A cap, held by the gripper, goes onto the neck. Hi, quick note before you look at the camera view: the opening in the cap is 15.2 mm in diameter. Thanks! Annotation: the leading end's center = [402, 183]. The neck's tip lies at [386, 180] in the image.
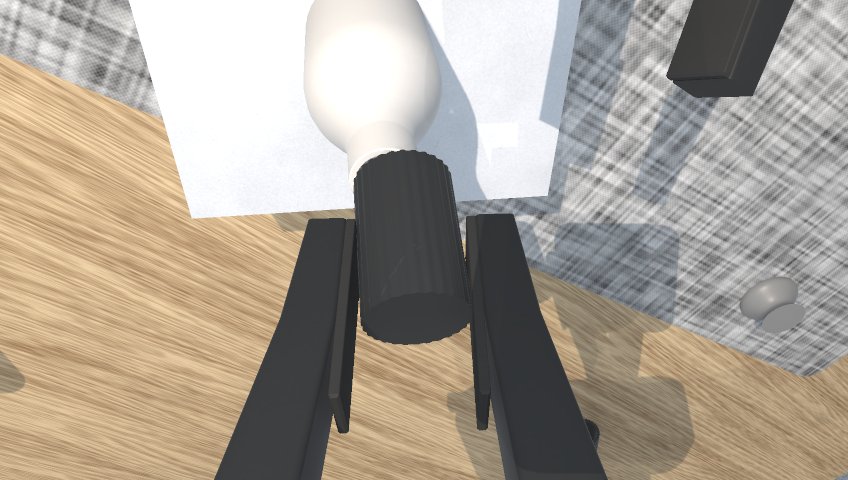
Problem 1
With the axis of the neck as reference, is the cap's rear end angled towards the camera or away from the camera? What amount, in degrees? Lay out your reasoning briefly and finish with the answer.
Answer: Leading end at [402, 183]
20 mm back along its center line: [412, 270]
If it were straight, that would be at [413, 250]
The difference has a component of 21.6 px away from the camera
At about 4.2 px/mm, that's 21.6 / 4.2 = 5.1 mm
Its rear end leans asin(5.1 / 20) = 15° that way, so its leading end points towards the camera
So: 15° away

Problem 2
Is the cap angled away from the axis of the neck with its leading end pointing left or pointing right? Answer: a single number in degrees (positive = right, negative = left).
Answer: 2

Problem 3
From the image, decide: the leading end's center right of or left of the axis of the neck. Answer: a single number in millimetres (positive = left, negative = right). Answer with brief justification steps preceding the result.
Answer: Leading end at [402, 183], neck at [386, 180]
Gap along the axis ≈ 2.6 mm
Pushed straight on, it lands at [401, 175]
Its miss has a component of 15.8 px right
Scale that way ≈ 5.05 px/mm
Offset = 15.8 / 5.05 = 3.1 mm
So: -3.1

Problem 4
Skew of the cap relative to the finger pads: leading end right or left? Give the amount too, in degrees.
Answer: 5° left

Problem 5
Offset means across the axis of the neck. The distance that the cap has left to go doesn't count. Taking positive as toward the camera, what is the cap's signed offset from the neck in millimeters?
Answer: +0.6 mm

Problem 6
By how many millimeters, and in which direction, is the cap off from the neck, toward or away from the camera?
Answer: 0.6 mm toward the camera

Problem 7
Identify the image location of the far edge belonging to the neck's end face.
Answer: [390, 209]

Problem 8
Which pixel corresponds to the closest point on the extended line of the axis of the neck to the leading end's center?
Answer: [387, 188]
